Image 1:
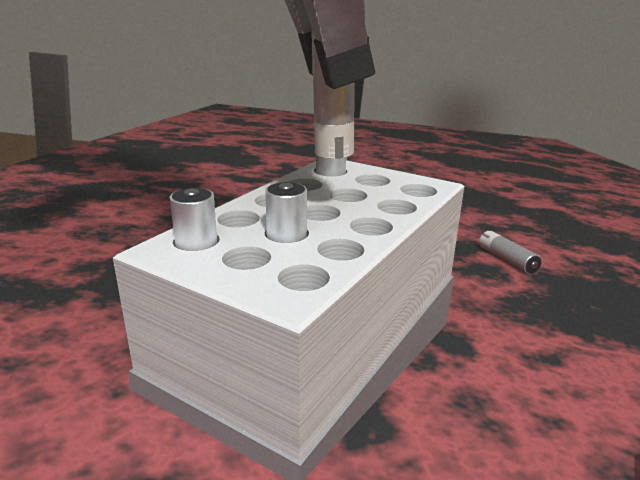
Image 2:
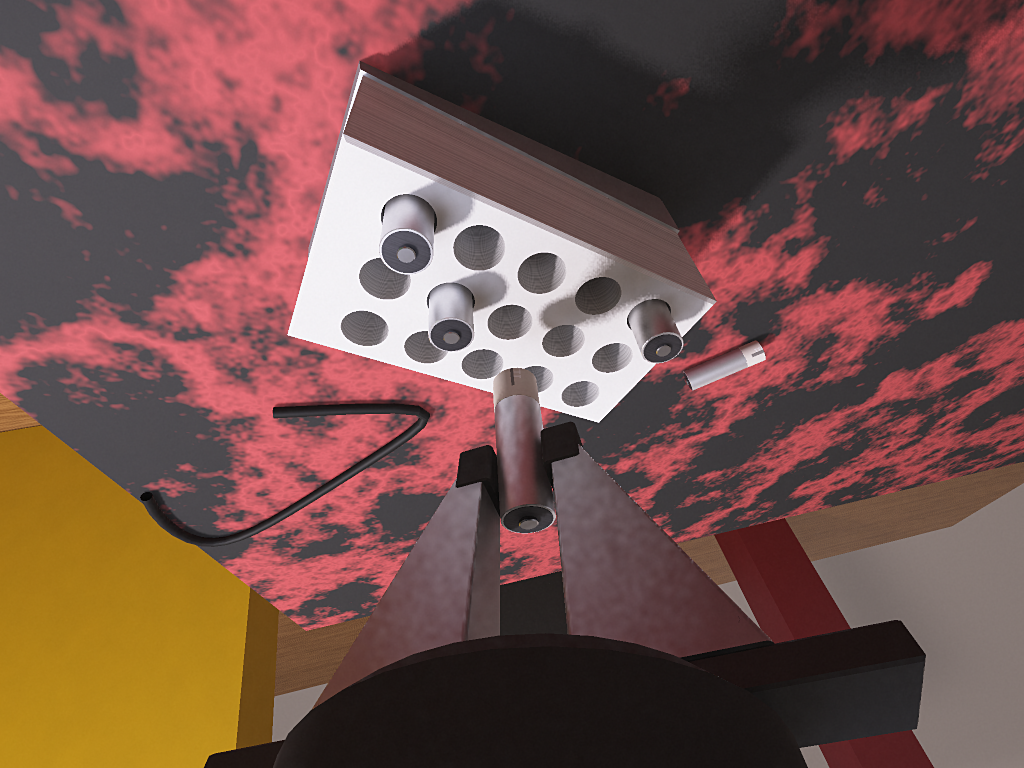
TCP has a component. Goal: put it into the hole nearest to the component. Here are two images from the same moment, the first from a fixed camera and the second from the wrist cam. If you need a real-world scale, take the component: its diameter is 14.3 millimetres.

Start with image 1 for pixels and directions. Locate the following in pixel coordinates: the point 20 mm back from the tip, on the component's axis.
(333, 97)
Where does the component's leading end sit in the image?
(334, 152)
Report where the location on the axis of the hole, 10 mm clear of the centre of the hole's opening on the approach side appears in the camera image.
(320, 188)
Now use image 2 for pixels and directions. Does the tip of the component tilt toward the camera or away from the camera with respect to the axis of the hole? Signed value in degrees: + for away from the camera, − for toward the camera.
2.2
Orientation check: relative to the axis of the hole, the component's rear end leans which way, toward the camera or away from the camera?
toward
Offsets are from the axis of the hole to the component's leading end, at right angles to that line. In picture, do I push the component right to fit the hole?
Yes
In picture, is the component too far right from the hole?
No
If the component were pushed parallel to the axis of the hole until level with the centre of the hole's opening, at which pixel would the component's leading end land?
(508, 333)
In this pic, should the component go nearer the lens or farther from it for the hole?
Nearer
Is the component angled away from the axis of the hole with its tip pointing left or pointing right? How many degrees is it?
right, 1.2°
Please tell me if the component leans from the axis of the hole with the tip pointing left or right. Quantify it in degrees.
right, 1.2°
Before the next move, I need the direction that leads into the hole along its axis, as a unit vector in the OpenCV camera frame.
[-0.09, -0.73, 0.68]
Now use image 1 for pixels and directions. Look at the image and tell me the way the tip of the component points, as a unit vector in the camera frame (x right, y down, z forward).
[0.02, 0.88, 0.47]
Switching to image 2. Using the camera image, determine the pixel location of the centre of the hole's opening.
(510, 322)
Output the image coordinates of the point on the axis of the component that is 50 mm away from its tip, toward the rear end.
(528, 520)
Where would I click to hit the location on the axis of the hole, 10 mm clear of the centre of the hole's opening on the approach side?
(512, 342)
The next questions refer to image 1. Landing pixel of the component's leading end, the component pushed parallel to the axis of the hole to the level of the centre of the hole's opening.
(332, 213)
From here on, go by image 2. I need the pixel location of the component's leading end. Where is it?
(514, 382)
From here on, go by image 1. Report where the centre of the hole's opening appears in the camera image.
(320, 212)
